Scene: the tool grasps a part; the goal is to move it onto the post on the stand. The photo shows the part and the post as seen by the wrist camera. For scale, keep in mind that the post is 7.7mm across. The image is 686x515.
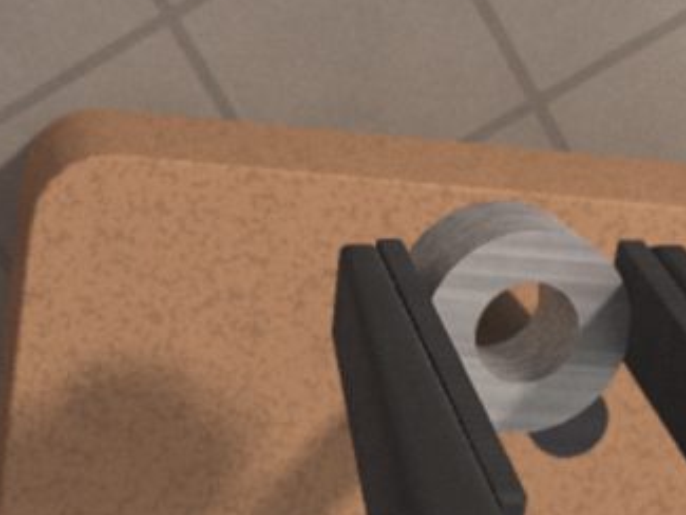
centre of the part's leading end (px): [489, 297]
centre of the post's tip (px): [568, 420]
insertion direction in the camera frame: [-0.02, -0.27, 0.96]
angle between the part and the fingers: 9°
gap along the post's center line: 8 mm
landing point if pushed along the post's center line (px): [466, 270]
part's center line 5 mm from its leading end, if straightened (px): [504, 316]
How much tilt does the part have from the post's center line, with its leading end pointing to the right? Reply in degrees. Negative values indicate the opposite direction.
-5
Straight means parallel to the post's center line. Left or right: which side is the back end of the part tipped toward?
Right
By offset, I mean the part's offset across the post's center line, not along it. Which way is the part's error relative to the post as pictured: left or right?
Left
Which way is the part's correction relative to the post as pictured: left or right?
Right
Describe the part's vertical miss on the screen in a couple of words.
Too far up
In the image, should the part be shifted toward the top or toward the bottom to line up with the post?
Toward the bottom
